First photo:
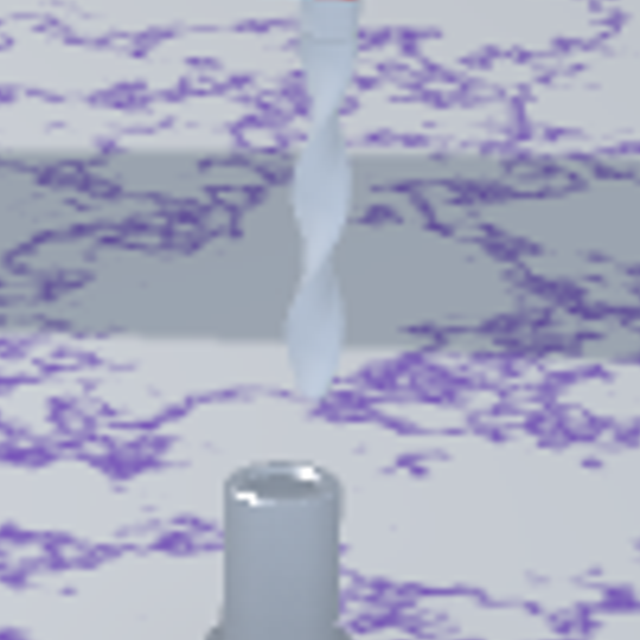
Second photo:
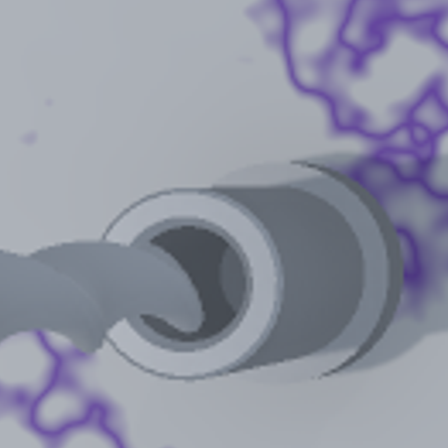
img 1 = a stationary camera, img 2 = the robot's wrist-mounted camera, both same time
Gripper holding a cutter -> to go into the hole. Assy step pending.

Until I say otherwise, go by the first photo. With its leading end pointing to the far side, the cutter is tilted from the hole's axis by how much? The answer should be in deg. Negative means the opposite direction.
0
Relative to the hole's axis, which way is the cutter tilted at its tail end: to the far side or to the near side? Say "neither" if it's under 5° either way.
neither
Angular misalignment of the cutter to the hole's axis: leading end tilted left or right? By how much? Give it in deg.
Left, 1°
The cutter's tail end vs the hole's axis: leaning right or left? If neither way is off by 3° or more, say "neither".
neither
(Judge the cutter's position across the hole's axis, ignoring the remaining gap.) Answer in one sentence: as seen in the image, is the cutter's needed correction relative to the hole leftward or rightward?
Its needed correction is leftward.
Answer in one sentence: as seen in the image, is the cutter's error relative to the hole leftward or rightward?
Its error is rightward.
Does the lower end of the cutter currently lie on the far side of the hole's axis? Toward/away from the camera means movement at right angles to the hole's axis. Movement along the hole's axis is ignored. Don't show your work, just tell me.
No
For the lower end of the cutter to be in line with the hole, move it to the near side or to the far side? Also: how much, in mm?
Far side, 0.7 mm
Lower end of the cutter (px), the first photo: x=311, y=390
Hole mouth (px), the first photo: x=283, y=481
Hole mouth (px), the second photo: x=184, y=284
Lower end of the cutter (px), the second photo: x=167, y=287
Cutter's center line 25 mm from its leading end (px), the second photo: x=28, y=303
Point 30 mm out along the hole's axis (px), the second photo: x=20, y=303
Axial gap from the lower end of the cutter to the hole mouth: 12.6 mm
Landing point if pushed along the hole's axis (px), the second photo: x=227, y=280
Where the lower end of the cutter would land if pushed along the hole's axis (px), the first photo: x=309, y=484
